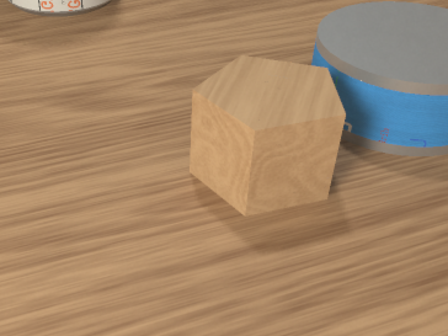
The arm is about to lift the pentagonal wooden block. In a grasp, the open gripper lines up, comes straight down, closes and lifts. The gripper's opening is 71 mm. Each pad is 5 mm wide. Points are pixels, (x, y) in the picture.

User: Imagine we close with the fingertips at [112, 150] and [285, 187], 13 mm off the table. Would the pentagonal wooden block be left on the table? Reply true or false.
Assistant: true
